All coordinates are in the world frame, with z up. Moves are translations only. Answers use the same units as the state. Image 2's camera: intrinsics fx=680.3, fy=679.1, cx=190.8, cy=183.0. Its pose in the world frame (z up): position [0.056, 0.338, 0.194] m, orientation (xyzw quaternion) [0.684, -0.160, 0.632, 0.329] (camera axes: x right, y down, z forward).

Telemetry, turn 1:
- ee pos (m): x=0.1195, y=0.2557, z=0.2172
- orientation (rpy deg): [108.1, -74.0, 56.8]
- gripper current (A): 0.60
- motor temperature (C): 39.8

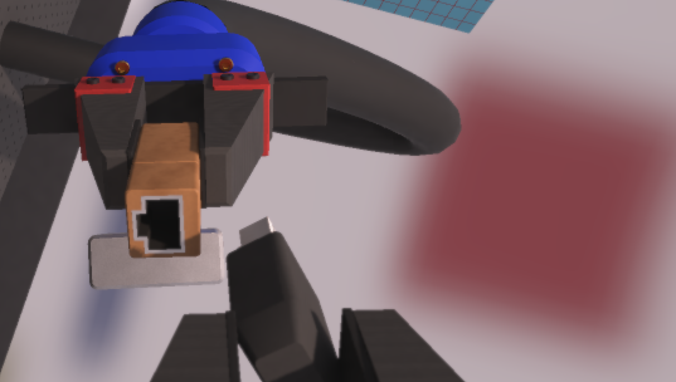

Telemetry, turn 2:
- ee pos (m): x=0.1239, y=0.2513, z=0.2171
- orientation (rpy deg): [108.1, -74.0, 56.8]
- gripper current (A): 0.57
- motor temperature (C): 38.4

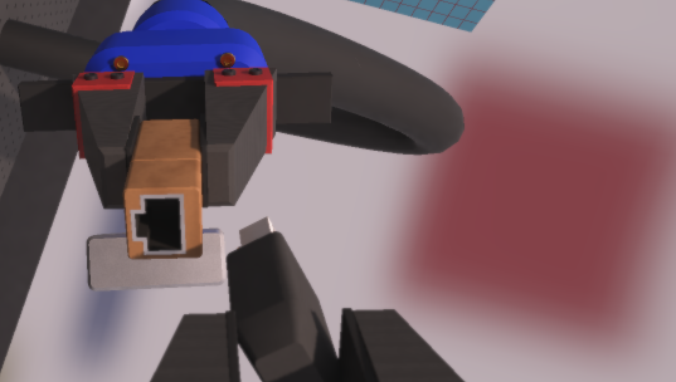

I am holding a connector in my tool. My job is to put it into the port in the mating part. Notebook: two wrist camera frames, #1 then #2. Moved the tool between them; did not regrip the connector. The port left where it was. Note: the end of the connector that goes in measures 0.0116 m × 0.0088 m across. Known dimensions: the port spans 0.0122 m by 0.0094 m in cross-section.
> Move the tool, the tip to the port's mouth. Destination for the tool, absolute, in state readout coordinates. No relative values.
x=0.1230, y=0.2506, z=0.1953
